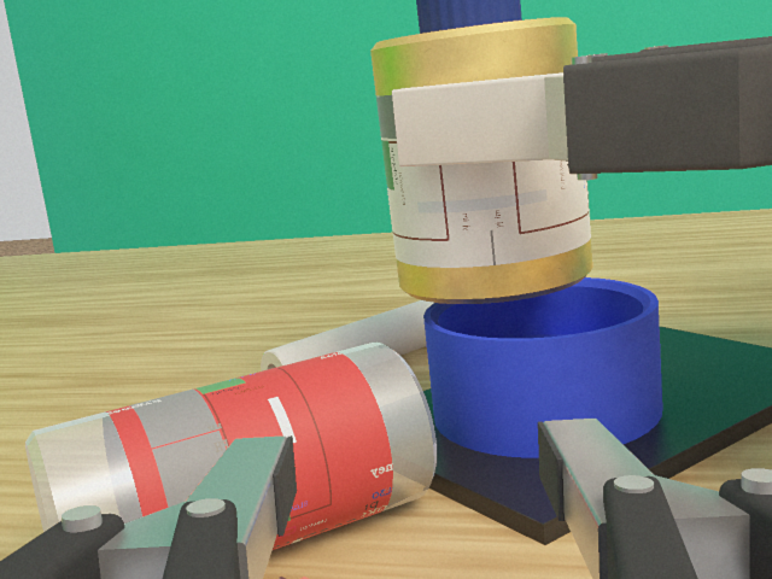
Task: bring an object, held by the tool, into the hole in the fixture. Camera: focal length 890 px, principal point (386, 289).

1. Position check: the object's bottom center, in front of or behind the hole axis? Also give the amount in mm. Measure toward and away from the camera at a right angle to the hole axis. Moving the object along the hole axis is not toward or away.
behind, 5.5 mm
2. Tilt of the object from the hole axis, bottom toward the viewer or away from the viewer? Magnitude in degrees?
0°
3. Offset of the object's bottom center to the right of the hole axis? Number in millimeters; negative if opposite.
-12.0
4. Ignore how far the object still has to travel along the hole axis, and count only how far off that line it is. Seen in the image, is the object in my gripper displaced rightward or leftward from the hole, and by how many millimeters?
Leftward, 12.0 mm
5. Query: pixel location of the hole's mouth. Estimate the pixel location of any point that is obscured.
(538, 305)
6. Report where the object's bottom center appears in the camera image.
(495, 279)
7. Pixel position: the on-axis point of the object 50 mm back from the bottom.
(478, 110)
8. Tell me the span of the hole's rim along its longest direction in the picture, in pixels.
206 px
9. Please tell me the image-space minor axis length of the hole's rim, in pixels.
54 px
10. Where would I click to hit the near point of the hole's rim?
(542, 335)
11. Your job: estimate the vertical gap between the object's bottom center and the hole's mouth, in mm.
7.3 mm
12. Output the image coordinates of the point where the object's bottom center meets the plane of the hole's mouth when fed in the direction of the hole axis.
(497, 303)
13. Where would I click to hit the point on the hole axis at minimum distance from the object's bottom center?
(536, 281)
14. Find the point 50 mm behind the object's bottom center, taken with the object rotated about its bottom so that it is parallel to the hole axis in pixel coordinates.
(480, 110)
